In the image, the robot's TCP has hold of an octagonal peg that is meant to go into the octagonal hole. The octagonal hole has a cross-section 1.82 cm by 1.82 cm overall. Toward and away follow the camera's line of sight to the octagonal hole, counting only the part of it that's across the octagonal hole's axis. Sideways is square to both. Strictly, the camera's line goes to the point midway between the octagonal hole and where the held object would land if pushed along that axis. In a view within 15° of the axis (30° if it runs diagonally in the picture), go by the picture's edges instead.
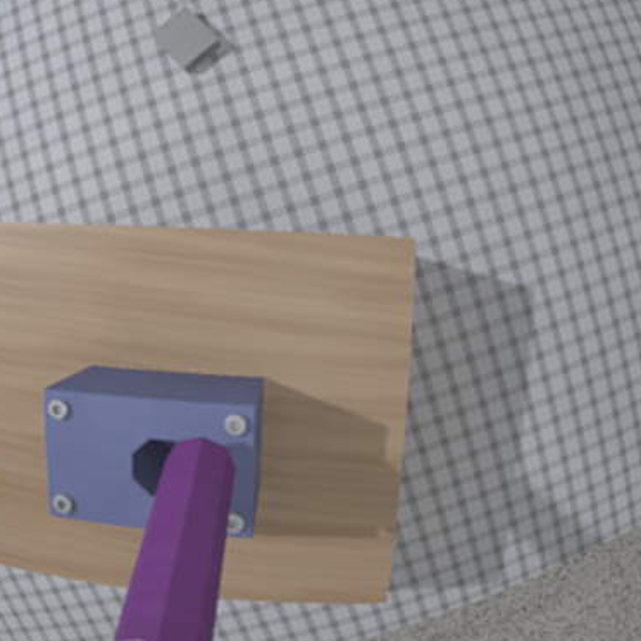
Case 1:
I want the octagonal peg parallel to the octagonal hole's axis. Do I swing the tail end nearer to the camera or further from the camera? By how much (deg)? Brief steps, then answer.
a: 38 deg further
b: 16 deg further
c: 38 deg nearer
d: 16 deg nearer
Leading end at (201, 462)
50 mm back along its center line: (171, 604)
If it were straight, that would be at (162, 544)
The difference has a component of 55.6 px further from the camera
At about 3.96 px/mm, that's 55.6 / 3.96 = 14.0 mm
Its tail end leans asin(14.0 / 50) = 16° that way, so its leading end points nearer to the camera
=> d
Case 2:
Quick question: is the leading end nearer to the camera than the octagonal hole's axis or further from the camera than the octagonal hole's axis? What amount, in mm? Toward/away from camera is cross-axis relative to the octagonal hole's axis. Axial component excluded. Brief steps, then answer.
Leading end at (201, 462), octagonal hole at (162, 469)
Gap along the axis ≈ 6.0 mm
Pushed straight in, it lands at (204, 456)
Its miss has a component of 33.0 px nearer to the camera
Scale that way ≈ 3.13 px/mm
Offset = 33.0 / 3.13 = 10.5 mm
=> Nearer, 10.5 mm
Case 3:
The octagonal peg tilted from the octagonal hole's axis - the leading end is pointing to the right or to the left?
Left
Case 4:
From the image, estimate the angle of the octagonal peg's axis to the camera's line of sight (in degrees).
39 deg
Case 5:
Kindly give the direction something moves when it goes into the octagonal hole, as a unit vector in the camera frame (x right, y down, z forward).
[-0.01, 0.00, 1.00]
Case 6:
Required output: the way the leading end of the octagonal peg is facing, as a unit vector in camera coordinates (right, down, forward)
[0.00, -0.32, 0.95]
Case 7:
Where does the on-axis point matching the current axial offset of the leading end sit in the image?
(157, 476)
